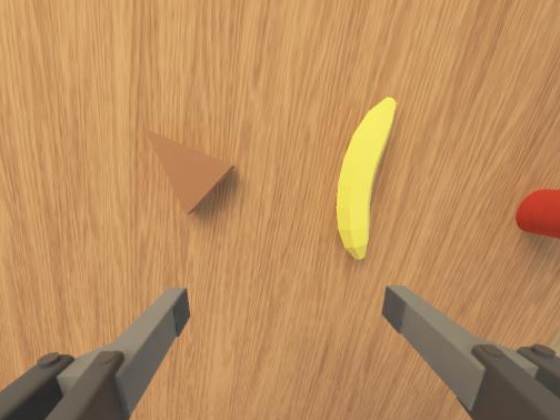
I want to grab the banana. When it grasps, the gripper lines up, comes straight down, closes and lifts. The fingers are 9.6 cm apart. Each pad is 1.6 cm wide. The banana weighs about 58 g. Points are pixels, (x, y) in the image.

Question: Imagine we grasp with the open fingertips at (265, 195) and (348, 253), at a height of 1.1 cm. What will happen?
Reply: A finger hits the banana on the way in.
